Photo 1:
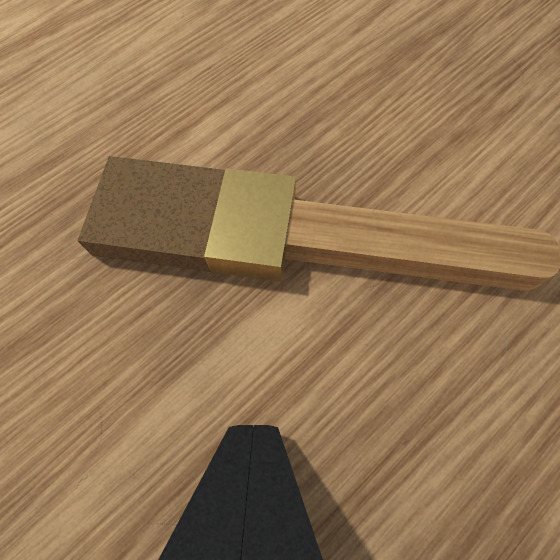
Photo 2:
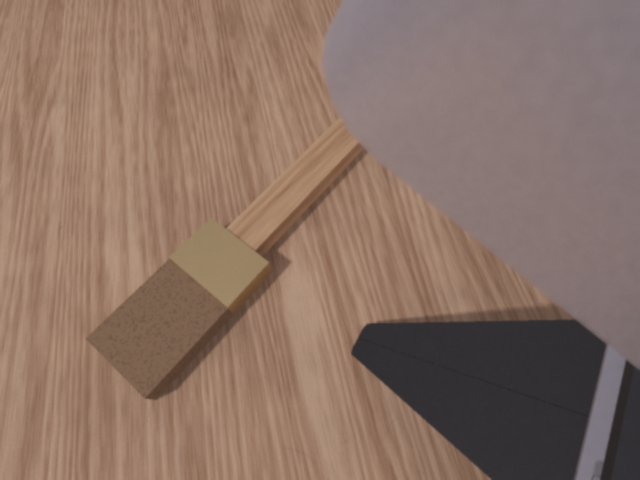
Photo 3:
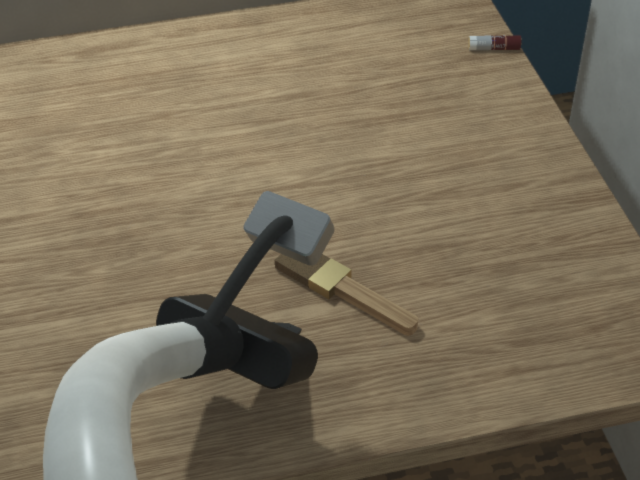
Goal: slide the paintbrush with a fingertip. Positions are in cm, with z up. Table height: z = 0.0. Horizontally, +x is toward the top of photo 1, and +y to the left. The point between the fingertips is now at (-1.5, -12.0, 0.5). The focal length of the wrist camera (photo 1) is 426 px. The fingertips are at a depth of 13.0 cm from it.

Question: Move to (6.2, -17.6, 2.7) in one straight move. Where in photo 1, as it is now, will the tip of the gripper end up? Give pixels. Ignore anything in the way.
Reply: (429, 173)

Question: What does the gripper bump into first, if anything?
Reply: Nothing

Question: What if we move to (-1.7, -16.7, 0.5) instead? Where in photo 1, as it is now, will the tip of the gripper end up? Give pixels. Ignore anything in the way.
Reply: (409, 436)

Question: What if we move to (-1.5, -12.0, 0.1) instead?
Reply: (256, 429)
